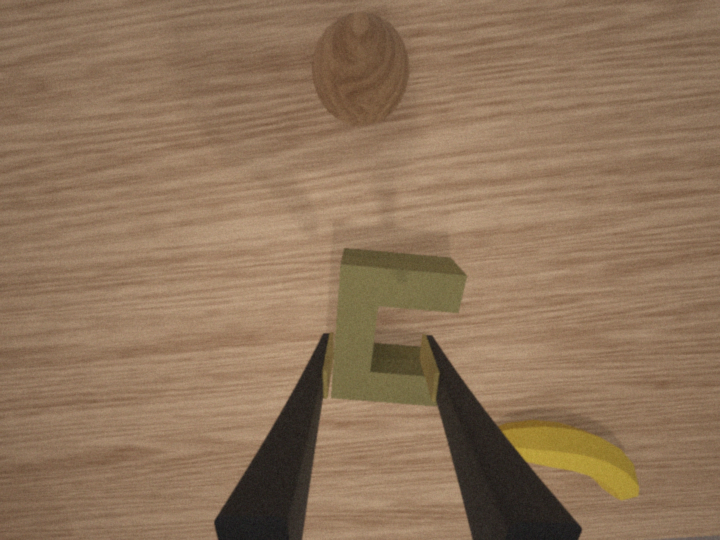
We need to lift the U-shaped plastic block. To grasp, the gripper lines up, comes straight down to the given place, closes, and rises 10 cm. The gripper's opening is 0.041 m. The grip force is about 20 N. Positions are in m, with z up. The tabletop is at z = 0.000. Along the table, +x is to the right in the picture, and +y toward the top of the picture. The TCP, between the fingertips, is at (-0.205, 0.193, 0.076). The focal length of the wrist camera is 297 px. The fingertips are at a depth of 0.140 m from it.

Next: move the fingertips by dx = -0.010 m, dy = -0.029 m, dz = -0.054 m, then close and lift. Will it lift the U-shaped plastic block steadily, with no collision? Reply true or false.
true

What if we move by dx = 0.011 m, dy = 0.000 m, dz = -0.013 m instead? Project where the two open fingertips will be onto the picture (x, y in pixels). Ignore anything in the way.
(358, 329) and (438, 331)

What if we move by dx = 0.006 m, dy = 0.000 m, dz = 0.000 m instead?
(346, 344) and (433, 346)

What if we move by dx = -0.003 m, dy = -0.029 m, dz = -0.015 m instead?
(331, 372) and (405, 373)

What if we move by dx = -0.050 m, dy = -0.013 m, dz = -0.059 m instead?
(269, 308) and (329, 309)
